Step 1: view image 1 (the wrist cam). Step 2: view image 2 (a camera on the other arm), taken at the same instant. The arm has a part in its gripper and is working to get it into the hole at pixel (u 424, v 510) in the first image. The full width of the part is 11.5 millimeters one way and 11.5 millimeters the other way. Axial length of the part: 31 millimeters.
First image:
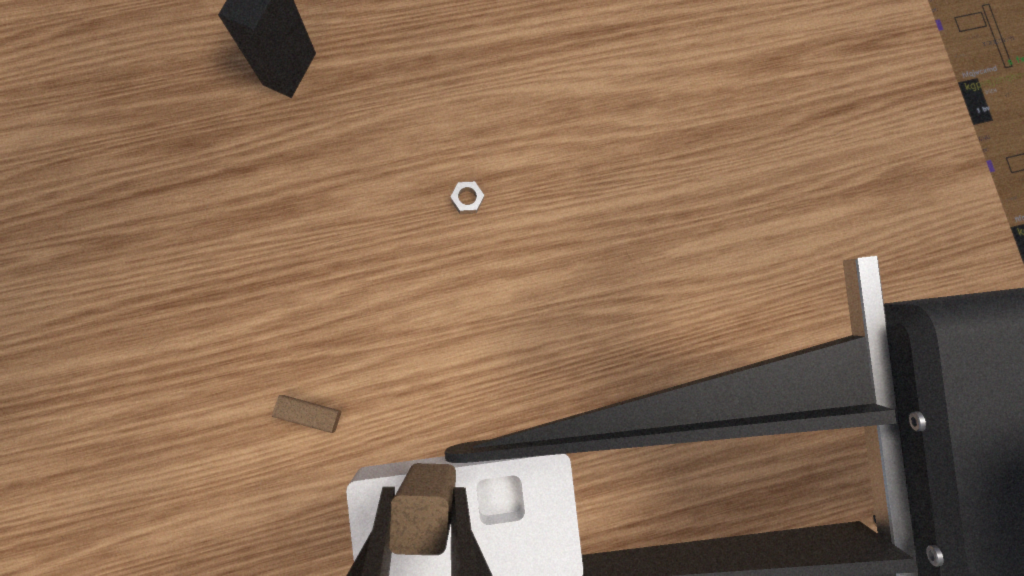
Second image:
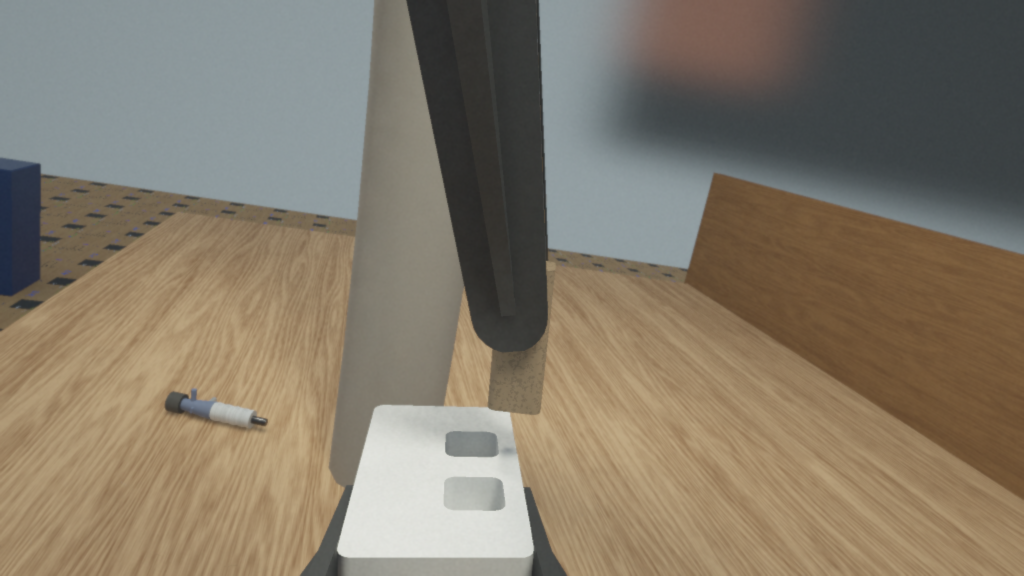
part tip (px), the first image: (432, 487)
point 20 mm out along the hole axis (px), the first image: (419, 536)
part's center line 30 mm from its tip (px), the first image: (419, 523)
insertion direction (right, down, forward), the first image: [-0.08, 0.03, 1.00]
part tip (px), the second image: (515, 402)
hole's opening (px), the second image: (471, 443)
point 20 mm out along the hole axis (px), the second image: (476, 362)
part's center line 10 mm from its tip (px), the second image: (519, 359)
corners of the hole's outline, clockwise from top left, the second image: (445, 430), (496, 431), (499, 457), (444, 456)
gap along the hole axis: 12.1 mm
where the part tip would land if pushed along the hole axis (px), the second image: (511, 452)
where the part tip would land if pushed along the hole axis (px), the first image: (433, 475)
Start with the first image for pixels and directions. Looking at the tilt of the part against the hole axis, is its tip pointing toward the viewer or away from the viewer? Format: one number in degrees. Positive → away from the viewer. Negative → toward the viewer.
1
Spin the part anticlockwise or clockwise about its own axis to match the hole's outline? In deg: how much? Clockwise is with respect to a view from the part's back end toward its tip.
anticlockwise, 9°
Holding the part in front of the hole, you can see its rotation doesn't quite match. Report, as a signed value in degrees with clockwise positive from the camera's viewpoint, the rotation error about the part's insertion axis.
+9 degrees
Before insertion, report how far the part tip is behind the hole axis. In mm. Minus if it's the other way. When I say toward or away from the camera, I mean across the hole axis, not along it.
-9.5
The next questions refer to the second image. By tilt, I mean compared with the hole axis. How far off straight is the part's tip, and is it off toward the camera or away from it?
2°, toward the camera
